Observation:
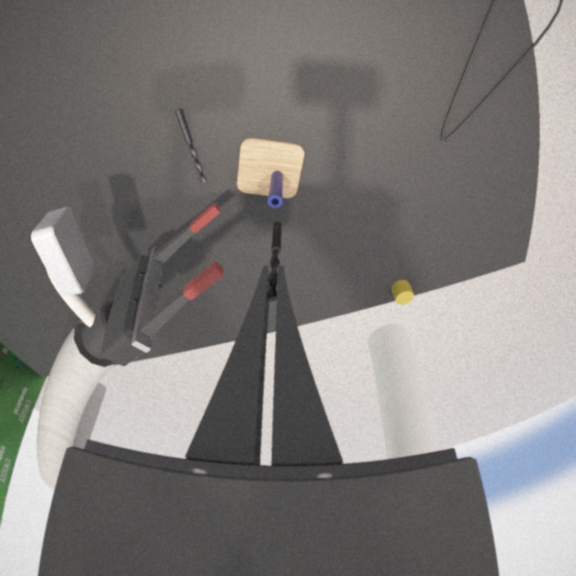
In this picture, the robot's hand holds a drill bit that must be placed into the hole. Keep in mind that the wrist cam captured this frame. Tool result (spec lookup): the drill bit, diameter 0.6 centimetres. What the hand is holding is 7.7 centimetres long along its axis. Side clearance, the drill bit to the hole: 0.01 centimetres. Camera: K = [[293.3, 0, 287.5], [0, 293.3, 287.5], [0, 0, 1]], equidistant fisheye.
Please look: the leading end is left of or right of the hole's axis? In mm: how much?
3.1 mm right

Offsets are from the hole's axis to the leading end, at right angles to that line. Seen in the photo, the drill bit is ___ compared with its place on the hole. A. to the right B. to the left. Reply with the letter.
A

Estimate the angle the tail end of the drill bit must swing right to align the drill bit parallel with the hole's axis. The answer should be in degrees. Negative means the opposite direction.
0

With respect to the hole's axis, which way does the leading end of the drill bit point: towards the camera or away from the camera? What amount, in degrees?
2° away

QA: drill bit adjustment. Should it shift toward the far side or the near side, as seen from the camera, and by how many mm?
Near side, 3.0 mm

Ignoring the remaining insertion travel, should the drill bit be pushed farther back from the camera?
No.
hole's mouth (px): [275, 201]
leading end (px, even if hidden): [277, 224]
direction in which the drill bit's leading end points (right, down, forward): [0.00, -0.65, 0.76]
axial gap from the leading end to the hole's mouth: 29.8 mm
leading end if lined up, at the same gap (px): [273, 220]
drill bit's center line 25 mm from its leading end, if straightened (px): [276, 244]
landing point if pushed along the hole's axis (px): [278, 205]
